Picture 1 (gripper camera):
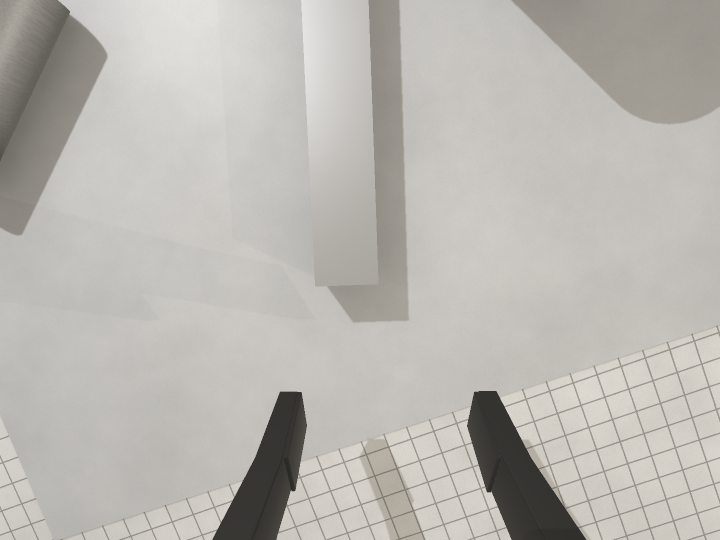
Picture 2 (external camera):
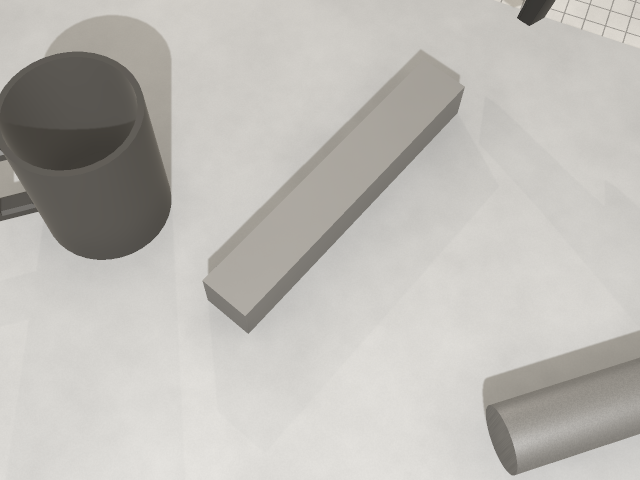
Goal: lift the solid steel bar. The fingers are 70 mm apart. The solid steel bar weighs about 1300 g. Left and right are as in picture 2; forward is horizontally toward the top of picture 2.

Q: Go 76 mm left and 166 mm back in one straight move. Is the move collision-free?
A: Yes.
